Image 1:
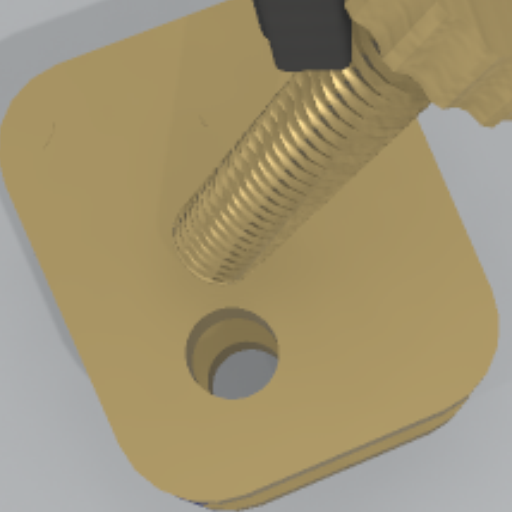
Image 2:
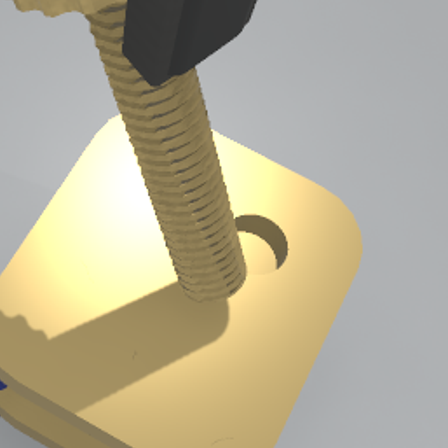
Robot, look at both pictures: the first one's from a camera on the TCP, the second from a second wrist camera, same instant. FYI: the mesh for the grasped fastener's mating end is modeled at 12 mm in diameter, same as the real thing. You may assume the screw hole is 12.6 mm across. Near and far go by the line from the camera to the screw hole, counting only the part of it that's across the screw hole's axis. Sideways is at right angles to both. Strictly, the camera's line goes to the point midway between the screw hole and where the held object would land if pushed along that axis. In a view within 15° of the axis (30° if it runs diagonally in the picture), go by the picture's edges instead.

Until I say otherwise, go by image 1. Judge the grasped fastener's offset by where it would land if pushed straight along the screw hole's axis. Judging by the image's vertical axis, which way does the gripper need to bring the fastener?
Down

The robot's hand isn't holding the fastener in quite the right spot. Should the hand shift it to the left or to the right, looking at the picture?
It should shift it to the right.

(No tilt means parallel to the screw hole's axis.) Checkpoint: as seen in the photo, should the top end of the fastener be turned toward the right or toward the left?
left

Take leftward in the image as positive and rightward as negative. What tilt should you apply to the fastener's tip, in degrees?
-27°

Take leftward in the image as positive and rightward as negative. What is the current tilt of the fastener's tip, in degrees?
27°

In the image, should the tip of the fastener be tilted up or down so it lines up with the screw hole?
up

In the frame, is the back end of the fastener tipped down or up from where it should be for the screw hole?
up

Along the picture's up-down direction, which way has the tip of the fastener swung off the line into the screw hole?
Downward
